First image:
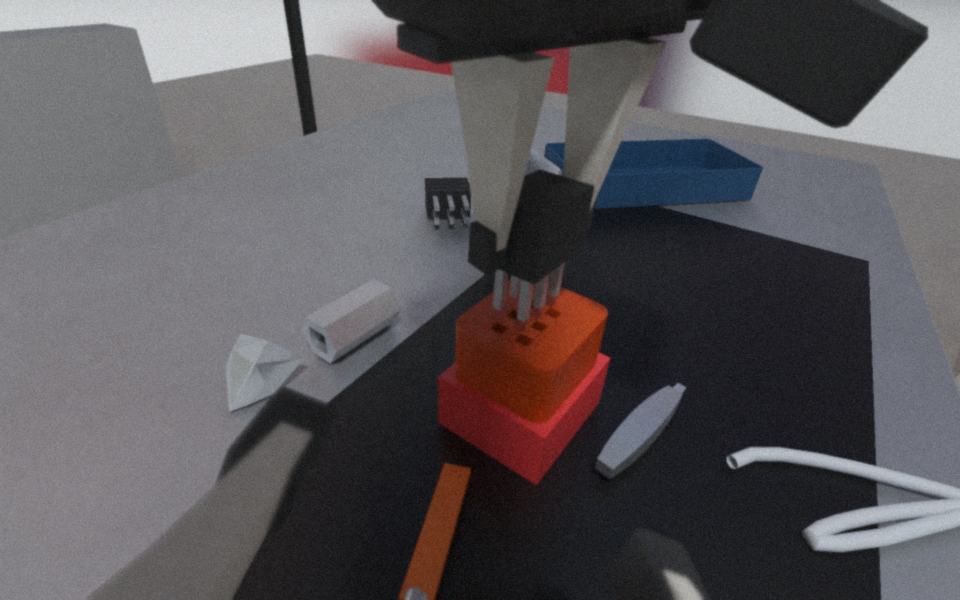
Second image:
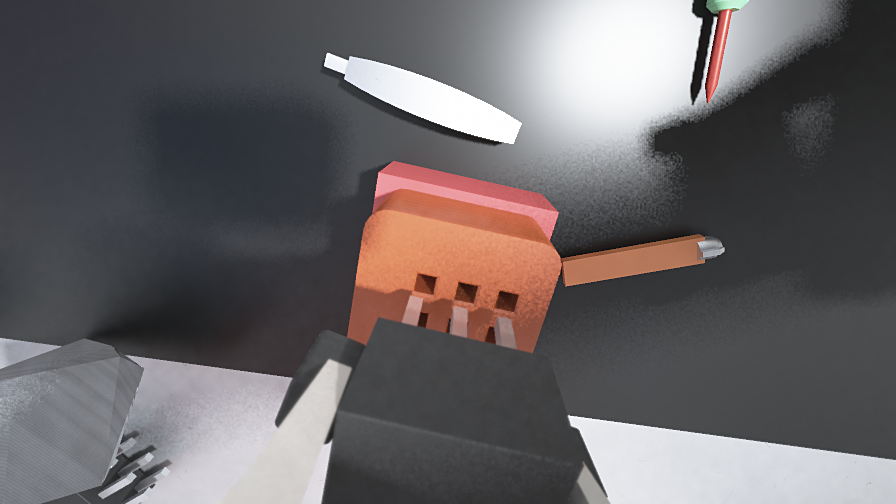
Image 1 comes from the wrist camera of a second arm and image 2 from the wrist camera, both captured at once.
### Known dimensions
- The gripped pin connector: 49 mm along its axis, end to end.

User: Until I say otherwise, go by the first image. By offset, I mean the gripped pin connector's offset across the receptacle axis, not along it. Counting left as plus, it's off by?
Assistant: 1.1 mm
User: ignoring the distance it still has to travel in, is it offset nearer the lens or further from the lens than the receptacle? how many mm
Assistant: further from the lens, 2.4 mm
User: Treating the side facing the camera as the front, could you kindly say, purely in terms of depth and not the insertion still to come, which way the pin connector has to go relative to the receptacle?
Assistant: Toward the front
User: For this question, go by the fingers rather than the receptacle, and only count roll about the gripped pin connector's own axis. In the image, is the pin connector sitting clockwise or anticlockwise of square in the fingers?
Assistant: anticlockwise
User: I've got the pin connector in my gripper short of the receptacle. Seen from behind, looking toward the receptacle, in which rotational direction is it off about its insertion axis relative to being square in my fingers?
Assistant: Counter-clockwise
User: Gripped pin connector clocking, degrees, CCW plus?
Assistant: +11°
